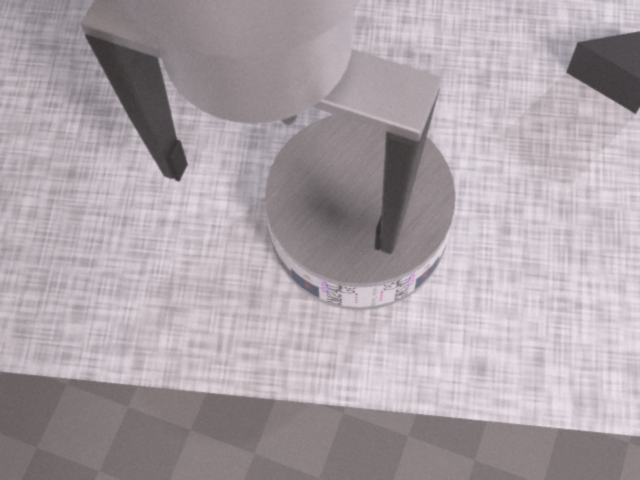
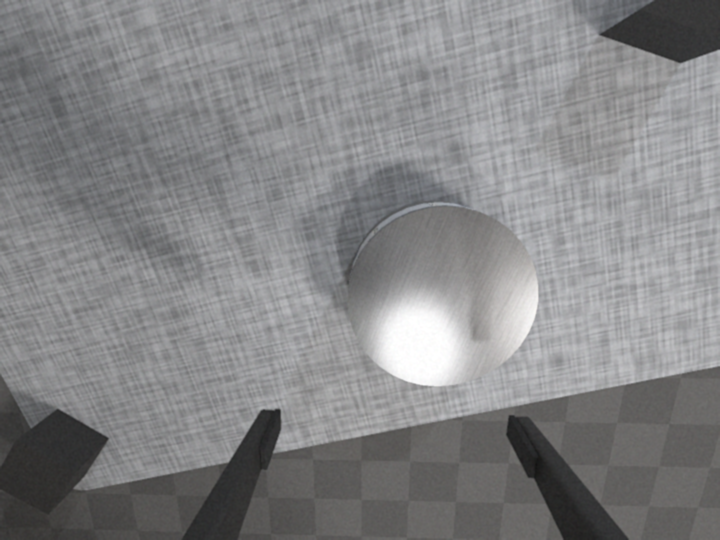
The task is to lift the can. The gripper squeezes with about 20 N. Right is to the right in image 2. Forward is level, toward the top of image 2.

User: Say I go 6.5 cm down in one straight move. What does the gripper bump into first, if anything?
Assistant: The can
